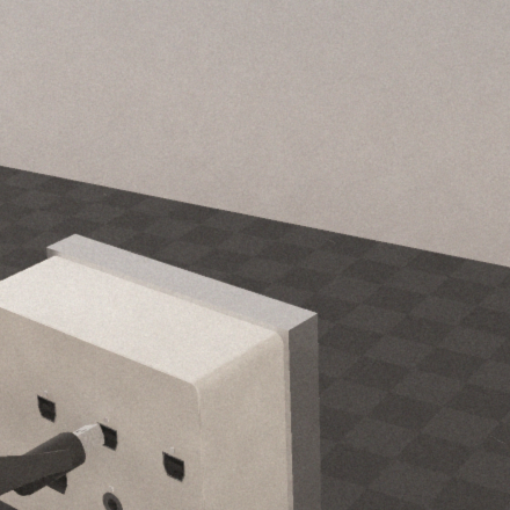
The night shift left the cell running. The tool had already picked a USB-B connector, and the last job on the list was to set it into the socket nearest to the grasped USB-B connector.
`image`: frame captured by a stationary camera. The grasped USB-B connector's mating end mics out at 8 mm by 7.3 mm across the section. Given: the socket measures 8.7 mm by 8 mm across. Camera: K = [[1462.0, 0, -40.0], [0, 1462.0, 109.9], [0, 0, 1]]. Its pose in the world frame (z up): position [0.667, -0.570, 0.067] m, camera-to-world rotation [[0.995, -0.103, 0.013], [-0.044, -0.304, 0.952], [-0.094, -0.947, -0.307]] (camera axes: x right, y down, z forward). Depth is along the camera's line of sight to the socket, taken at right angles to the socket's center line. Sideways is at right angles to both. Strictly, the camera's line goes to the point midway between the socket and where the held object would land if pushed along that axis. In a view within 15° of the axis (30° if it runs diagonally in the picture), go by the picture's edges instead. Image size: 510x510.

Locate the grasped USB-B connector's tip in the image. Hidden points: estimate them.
[96, 434]
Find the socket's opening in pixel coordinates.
[107, 437]
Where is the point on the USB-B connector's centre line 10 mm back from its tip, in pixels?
[76, 445]
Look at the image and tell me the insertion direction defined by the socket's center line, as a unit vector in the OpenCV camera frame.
[0.75, -0.27, 0.61]
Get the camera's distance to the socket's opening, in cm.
53.4 cm
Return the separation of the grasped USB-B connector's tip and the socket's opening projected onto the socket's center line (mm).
4 mm
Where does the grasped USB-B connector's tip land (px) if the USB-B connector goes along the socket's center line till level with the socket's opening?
[104, 429]
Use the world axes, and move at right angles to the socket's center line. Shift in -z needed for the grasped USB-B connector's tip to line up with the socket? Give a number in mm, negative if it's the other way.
2
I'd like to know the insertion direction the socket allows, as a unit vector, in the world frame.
[0.78, 0.63, 0.00]
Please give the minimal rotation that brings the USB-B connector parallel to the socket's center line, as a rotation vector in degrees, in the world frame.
[0, 0, 0]
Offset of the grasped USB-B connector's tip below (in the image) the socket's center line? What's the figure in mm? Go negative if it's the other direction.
-3
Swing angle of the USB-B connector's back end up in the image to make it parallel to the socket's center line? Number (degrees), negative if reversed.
0
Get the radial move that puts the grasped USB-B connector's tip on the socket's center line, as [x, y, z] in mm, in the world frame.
[1.0, -1.3, -2.5]
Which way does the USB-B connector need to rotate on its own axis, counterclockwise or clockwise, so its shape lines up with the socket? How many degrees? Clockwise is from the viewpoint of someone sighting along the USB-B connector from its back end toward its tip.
Clockwise, 26 degrees
